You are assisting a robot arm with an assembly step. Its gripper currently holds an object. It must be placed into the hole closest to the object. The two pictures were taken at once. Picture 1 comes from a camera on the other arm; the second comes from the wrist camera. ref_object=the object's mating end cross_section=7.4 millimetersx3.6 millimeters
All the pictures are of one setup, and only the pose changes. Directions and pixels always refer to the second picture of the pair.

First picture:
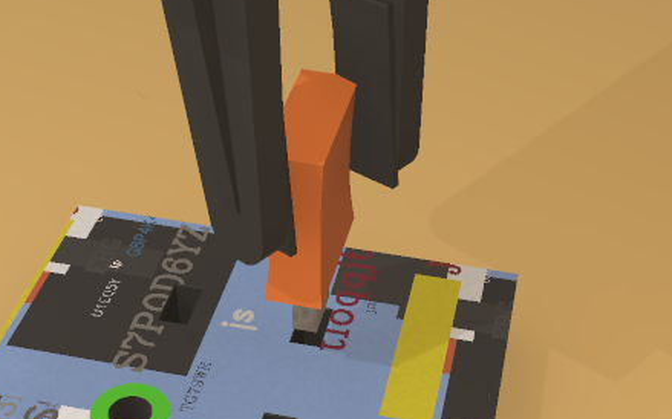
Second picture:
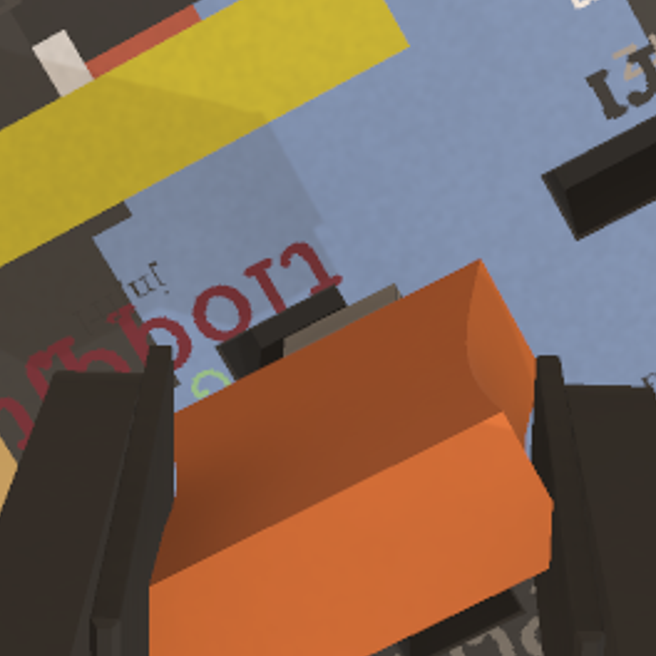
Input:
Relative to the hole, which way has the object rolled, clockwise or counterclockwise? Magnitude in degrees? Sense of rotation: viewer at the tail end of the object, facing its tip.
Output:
clockwise, 1°
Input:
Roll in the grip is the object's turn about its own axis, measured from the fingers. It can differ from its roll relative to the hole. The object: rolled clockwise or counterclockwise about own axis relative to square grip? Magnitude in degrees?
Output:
counterclockwise, 30°
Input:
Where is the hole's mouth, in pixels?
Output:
(293,347)
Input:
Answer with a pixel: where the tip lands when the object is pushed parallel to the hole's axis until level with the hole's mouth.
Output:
(355,296)
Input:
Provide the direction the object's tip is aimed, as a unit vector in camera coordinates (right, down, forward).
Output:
[0.01, -0.25, 0.97]
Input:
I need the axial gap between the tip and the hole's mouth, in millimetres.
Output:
7.1 mm

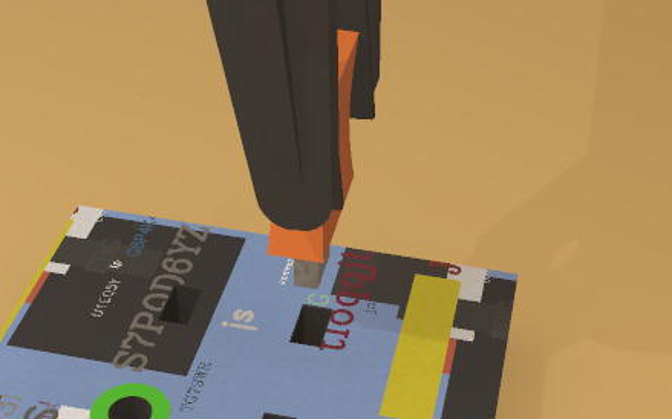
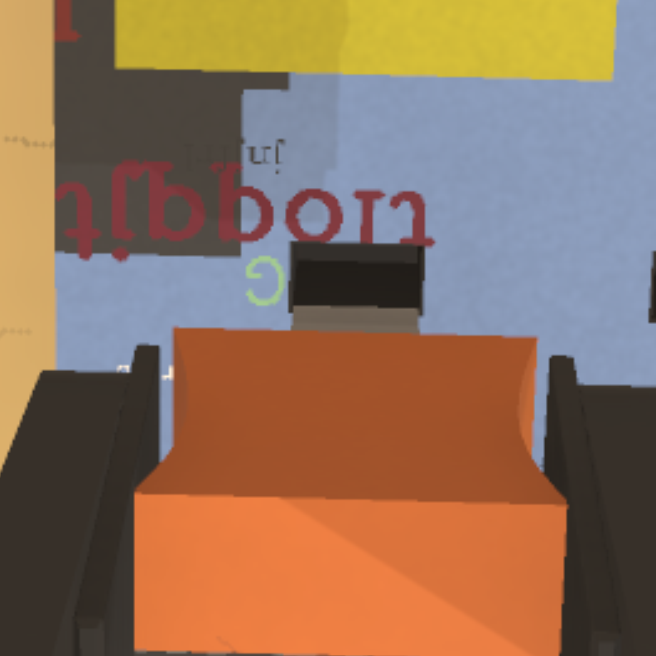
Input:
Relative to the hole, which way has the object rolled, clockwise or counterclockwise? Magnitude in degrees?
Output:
0°
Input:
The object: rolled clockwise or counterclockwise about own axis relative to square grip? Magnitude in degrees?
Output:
0°
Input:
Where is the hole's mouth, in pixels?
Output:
(356,278)
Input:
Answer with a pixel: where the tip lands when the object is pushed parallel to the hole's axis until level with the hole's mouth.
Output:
(356,278)
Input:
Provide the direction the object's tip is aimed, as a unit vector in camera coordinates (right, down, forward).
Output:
[0.01, -0.25, 0.97]
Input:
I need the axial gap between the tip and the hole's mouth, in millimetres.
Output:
10.8 mm

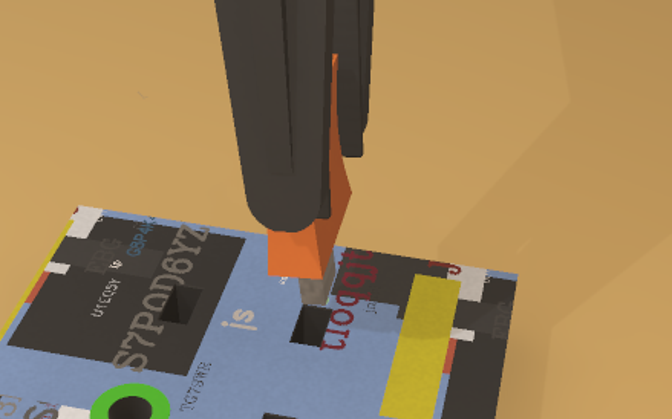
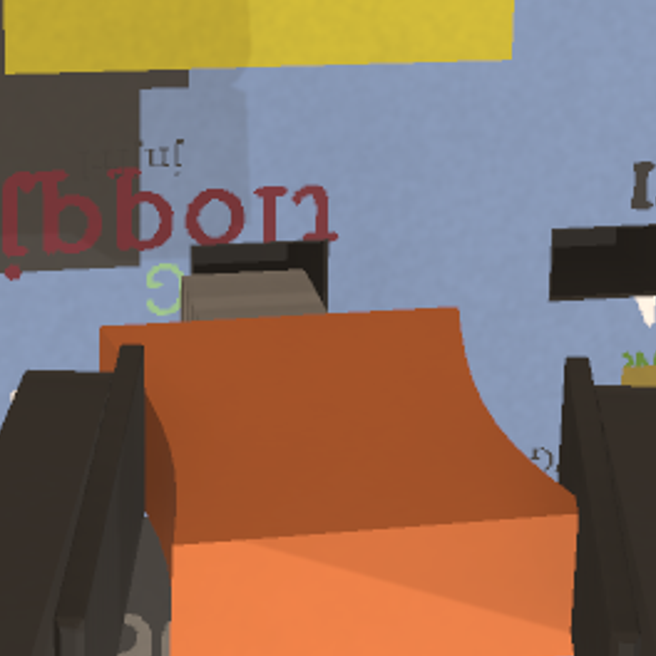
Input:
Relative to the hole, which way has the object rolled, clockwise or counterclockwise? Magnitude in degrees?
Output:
0°
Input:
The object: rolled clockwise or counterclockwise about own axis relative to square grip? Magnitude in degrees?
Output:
clockwise, 2°
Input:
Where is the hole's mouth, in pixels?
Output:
(259,279)
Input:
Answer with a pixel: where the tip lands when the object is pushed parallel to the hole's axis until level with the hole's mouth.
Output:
(223,271)
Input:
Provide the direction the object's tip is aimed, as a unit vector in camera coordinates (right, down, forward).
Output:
[-0.24, -0.36, 0.90]
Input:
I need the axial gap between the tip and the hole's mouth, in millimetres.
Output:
5.5 mm

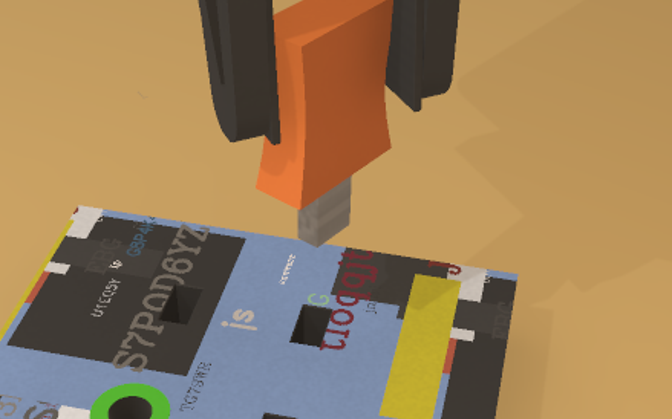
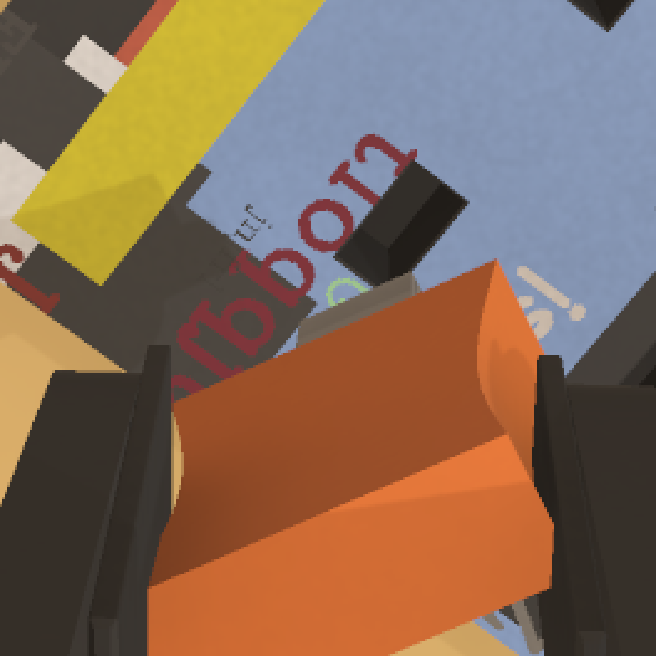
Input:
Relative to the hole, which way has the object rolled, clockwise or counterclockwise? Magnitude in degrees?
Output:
clockwise, 26°
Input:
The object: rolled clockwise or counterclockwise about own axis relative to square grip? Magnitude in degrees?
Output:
counterclockwise, 28°
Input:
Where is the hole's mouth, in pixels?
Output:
(400,229)
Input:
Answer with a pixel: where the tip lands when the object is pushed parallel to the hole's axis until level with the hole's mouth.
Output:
(369,236)
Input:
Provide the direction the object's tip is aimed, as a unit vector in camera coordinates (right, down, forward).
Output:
[0.04, -0.30, 0.95]
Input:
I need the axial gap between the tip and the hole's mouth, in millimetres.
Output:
17.2 mm
